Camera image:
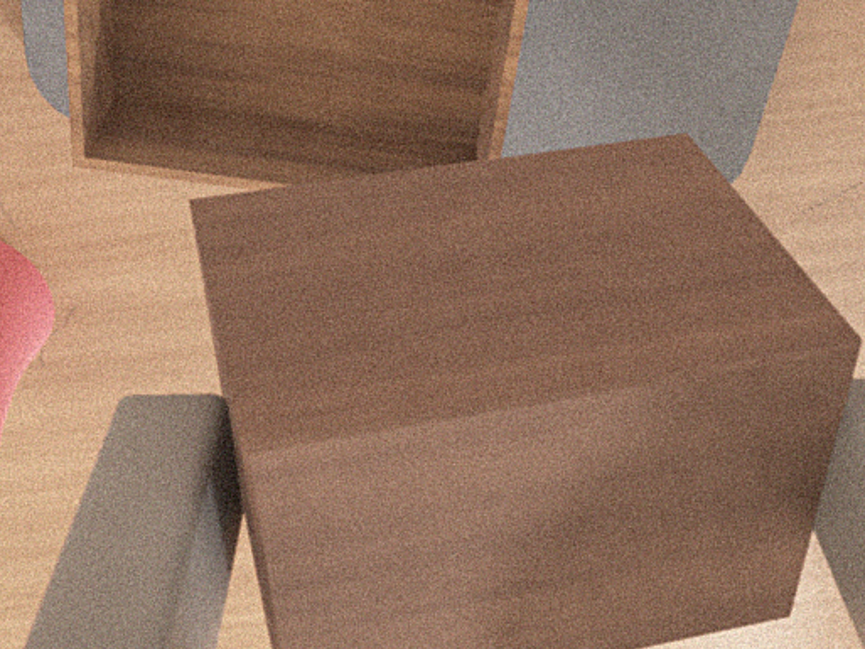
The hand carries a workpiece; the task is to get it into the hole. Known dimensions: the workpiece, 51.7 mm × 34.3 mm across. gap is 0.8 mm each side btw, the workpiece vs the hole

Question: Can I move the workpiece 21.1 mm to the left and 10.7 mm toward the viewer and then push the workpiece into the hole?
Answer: Not yet. Swing the workpiece's rear end 15° to the left, pivoting on its leading end. Turn it 9° clockwise, as seen from its rear end. Then make that move, and guide it straight in.
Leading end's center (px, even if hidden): (448, 305)
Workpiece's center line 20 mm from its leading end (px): (498, 416)
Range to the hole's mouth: 16.9 cm
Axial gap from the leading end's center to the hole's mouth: 37.8 mm
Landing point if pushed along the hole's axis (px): (447, 155)
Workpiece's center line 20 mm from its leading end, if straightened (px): (448, 412)
